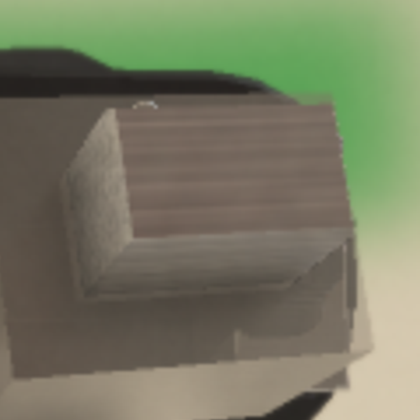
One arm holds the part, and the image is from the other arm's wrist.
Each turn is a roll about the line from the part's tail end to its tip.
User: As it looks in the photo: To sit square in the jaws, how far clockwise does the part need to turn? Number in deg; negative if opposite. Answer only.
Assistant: 2
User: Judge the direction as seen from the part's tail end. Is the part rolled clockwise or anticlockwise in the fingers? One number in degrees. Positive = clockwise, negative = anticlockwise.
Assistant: 2
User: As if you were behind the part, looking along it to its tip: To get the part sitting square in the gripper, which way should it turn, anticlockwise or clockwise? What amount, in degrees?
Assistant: 2° anticlockwise
